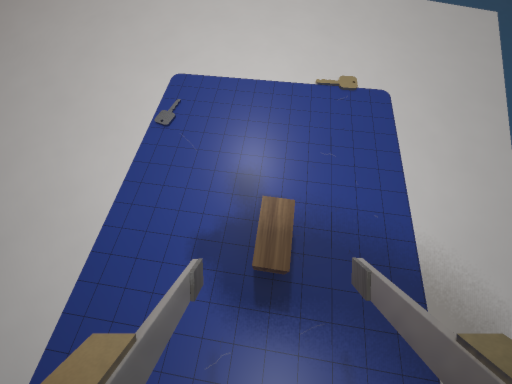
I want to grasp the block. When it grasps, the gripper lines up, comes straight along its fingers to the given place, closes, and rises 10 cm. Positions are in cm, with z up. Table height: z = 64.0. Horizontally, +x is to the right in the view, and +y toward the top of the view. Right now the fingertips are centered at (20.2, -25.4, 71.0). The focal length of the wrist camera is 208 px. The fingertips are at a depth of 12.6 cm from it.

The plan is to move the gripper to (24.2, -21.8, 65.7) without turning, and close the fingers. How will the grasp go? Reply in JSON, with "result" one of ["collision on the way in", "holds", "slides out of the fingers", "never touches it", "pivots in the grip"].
{"result": "collision on the way in"}

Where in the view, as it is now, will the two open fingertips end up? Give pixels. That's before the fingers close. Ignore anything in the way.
(265, 234) and (364, 233)

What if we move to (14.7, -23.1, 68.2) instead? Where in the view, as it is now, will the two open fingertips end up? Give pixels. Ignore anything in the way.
(146, 242) and (260, 241)
